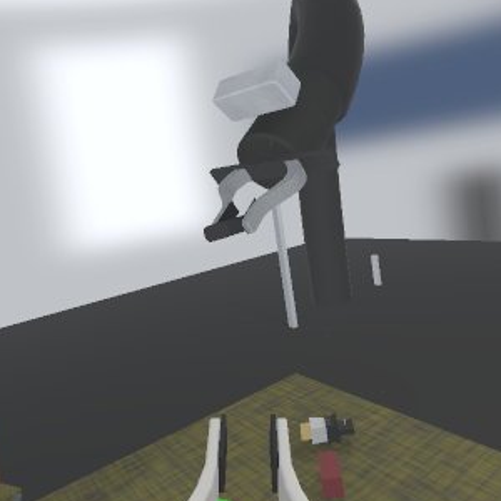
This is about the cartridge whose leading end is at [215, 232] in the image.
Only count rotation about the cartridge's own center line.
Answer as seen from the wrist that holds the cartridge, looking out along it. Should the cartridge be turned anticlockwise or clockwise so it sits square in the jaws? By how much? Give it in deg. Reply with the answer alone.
10 degrees anticlockwise
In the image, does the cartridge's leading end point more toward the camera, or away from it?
toward
